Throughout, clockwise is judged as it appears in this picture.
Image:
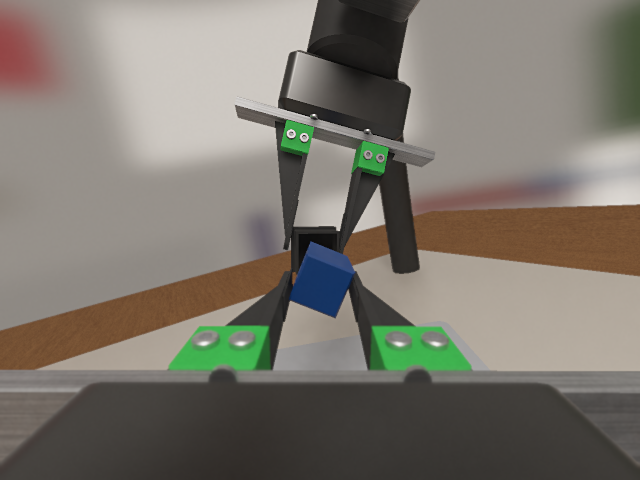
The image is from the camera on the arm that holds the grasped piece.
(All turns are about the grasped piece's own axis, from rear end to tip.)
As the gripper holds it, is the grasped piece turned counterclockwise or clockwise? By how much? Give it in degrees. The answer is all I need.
22° clockwise
